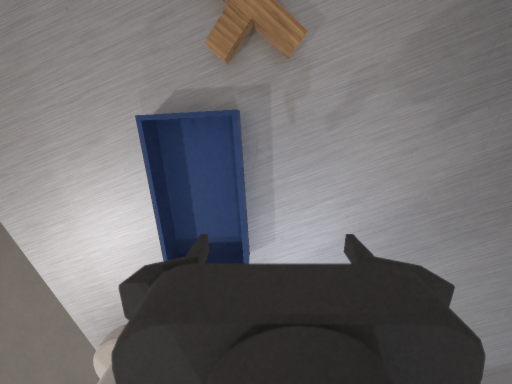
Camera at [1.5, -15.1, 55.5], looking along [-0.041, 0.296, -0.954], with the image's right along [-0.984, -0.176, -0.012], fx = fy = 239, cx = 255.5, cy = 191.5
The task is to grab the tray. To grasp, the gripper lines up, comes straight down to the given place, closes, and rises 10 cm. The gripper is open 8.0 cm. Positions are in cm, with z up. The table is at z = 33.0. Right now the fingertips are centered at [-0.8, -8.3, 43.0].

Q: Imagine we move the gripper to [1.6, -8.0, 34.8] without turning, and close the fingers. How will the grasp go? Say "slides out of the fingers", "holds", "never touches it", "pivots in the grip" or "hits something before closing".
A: holds

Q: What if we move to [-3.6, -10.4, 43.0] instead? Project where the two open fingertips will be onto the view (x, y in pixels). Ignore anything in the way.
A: [261, 219] and [403, 218]

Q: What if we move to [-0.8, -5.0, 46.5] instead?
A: [186, 338] and [350, 339]

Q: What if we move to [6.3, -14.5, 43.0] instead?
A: [83, 112] and [243, 111]

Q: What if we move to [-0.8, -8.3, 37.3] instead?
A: [222, 208] and [320, 208]
